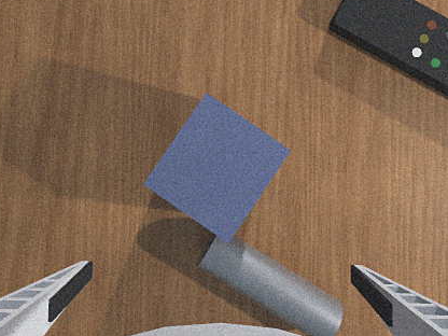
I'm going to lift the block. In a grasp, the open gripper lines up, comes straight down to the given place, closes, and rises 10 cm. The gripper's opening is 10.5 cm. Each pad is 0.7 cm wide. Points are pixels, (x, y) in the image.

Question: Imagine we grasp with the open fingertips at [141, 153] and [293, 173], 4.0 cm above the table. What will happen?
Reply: It's held firmly, and lifts cleanly.
